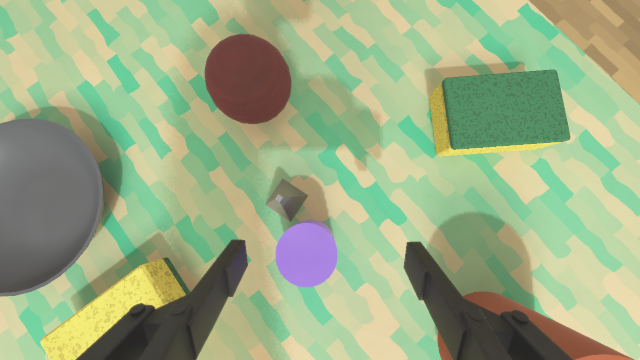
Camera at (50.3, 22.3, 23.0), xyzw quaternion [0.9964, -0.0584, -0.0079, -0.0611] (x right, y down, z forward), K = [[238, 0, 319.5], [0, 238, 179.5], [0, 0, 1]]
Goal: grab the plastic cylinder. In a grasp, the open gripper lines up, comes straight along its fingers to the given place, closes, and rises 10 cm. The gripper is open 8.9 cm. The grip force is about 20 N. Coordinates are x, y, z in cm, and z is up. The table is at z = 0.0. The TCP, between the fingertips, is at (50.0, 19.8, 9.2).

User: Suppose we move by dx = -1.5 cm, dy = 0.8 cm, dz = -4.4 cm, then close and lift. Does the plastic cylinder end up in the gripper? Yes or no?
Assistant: Yes

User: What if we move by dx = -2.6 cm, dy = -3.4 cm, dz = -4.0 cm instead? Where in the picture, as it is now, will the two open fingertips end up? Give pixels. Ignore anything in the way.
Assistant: (232, 294) and (356, 296)

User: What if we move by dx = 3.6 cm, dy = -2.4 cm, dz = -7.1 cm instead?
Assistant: (318, 261) and (424, 262)
